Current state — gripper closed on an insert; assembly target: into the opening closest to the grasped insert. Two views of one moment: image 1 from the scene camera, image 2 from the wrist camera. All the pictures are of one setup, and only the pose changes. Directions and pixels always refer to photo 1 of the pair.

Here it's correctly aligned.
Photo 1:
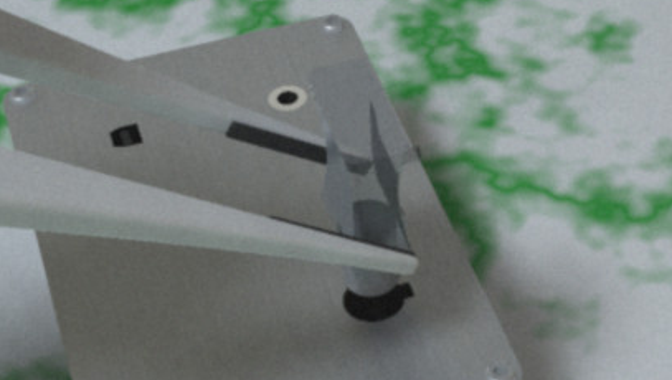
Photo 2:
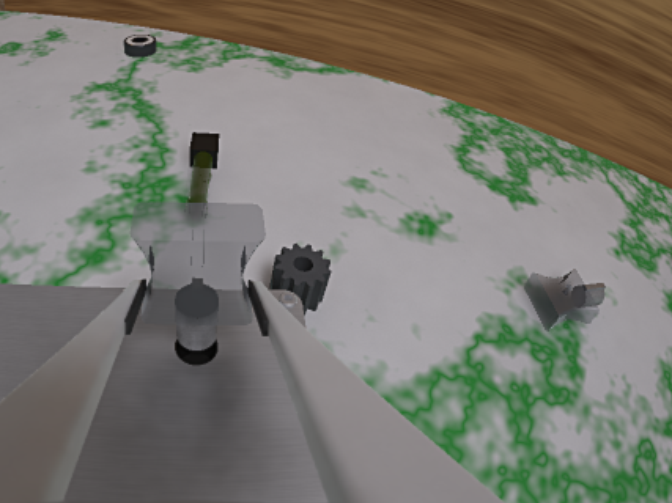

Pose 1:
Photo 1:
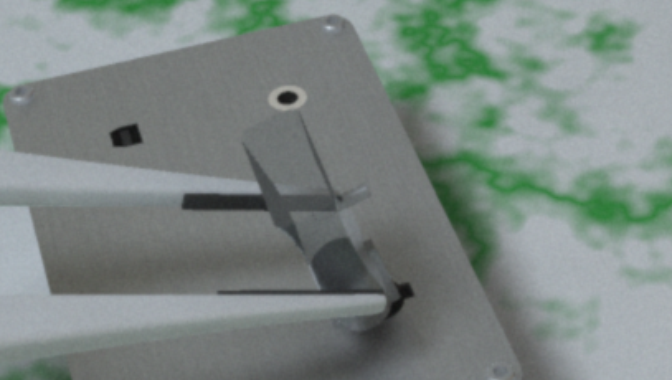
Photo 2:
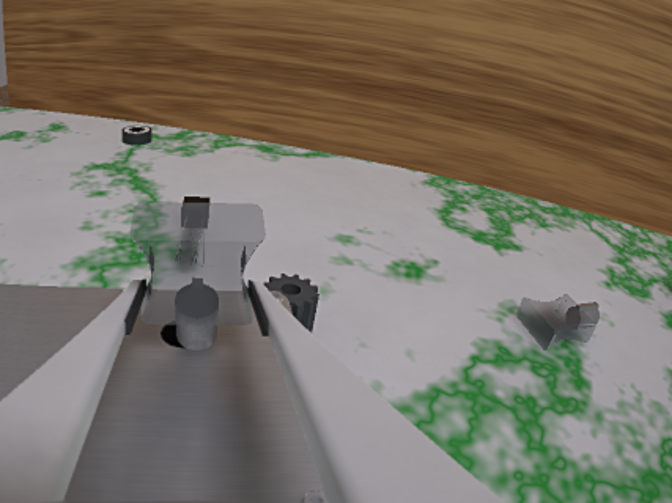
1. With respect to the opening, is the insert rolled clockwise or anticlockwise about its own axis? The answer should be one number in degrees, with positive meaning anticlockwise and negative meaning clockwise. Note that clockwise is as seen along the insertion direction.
0
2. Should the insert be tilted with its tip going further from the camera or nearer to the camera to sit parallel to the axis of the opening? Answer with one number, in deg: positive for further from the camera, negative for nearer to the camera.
-3
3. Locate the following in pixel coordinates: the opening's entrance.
[373, 299]
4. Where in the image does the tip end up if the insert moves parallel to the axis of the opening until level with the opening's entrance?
[365, 316]

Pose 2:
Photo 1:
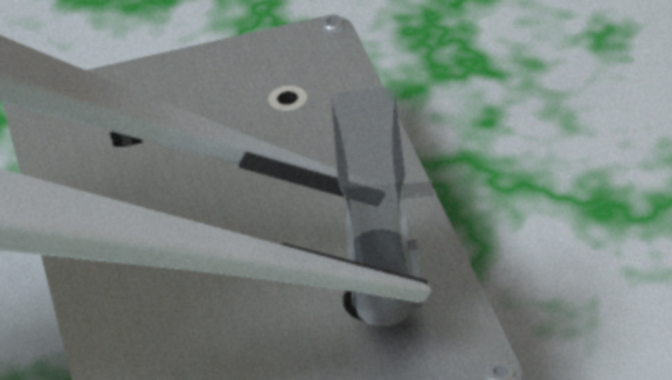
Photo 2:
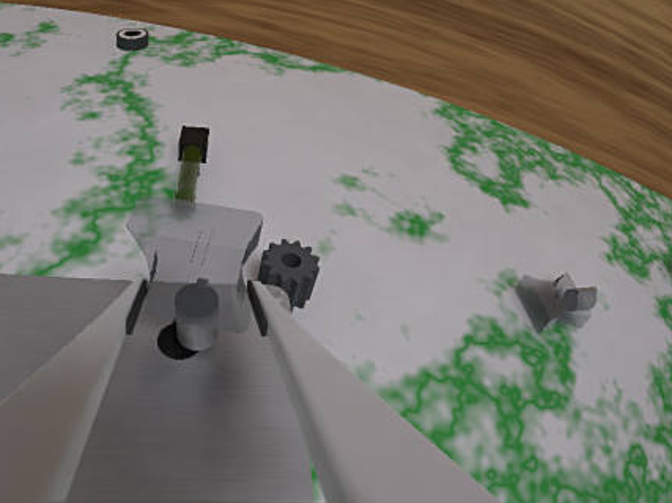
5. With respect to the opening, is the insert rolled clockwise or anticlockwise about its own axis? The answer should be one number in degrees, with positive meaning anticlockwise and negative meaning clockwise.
-13
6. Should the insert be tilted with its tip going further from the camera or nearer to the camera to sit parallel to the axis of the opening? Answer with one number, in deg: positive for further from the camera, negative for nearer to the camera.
3
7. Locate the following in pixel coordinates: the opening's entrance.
[373, 299]
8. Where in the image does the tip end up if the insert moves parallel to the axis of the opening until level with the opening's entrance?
[385, 314]

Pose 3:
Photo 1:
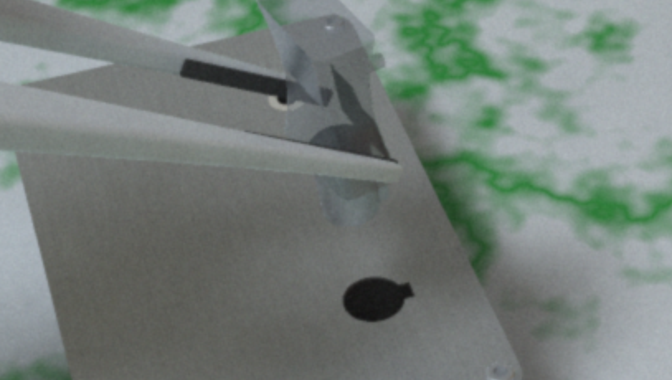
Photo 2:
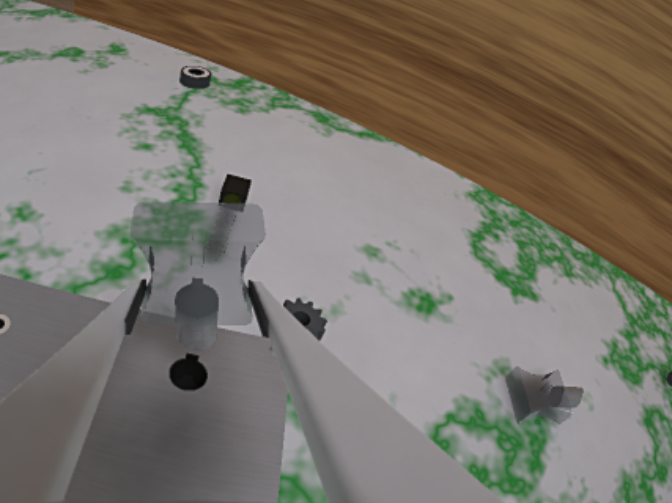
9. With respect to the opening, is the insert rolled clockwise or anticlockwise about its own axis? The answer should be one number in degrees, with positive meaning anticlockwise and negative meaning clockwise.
10
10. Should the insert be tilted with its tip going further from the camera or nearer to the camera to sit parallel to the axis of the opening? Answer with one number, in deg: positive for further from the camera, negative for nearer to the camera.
5
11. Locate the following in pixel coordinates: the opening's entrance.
[373, 299]
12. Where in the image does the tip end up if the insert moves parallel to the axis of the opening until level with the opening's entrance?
[361, 302]

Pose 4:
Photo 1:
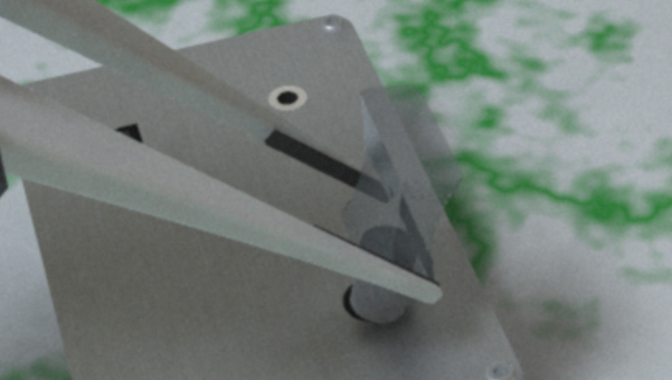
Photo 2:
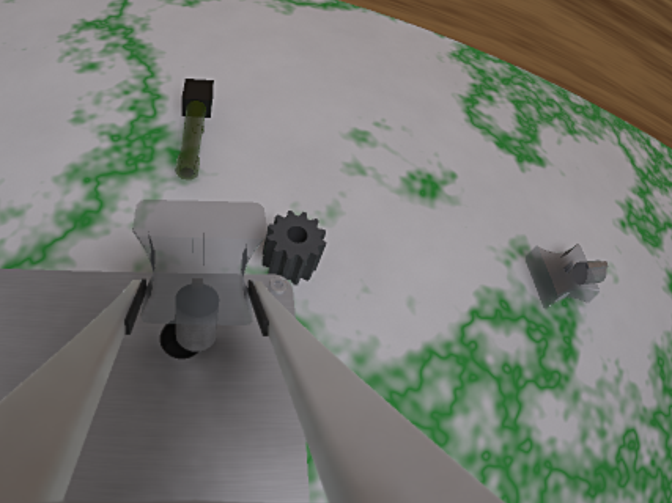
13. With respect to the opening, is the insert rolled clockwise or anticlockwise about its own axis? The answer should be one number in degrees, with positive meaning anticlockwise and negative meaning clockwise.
0
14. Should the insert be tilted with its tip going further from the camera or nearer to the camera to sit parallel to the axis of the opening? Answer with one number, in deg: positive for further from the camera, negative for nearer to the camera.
2
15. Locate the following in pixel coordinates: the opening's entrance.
[373, 299]
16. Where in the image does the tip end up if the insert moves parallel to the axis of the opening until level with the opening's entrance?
[378, 312]

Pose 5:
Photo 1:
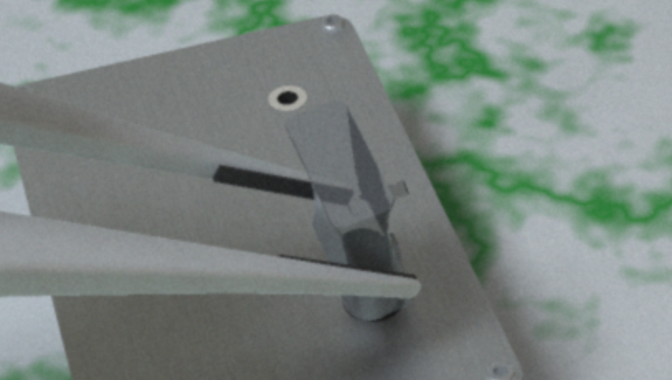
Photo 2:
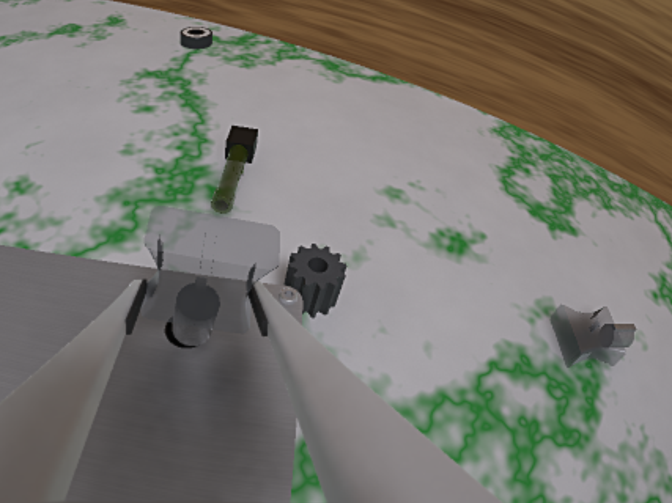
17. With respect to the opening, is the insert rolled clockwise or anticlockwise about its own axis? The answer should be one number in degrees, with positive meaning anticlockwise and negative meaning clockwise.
3
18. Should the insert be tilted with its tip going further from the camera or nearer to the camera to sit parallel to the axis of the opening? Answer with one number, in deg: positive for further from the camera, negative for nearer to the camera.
-9
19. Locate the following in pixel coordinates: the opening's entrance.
[373, 299]
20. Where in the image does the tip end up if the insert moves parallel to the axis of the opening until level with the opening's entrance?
[371, 305]
